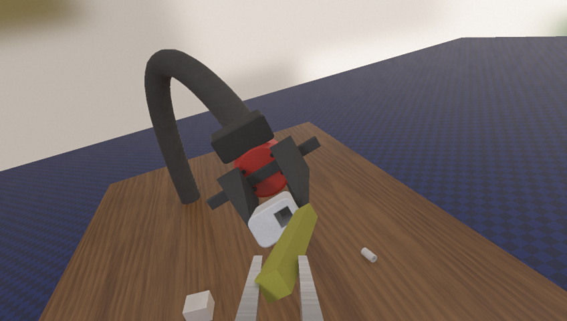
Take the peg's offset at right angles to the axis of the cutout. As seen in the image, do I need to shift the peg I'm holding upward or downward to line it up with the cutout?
downward
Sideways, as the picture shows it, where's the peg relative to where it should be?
Too far right
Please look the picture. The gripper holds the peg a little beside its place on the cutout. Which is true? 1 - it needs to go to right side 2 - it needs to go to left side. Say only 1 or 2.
2
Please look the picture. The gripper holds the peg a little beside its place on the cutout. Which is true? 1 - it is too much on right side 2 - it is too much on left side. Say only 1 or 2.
1
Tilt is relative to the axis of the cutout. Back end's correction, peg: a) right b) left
a
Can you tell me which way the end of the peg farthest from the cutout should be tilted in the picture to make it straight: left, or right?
Right
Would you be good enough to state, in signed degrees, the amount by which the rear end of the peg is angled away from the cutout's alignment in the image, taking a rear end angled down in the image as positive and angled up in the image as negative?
+9°
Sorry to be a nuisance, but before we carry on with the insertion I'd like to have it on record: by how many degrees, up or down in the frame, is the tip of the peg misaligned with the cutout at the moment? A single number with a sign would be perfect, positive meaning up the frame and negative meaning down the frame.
+9°
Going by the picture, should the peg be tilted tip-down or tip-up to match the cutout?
tip-down
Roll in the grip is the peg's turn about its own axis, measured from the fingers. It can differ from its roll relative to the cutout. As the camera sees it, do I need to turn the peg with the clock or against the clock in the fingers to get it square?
with
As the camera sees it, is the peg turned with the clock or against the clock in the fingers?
against
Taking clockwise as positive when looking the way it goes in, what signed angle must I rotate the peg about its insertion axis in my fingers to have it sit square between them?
32°
